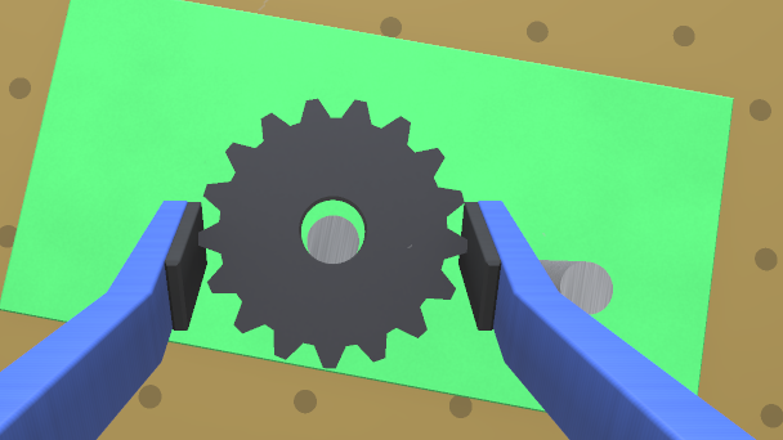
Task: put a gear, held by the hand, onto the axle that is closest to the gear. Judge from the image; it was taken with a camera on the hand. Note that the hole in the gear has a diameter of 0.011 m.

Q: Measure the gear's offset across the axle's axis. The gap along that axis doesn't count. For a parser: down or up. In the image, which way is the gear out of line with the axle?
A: up

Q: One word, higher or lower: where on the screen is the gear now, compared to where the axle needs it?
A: higher
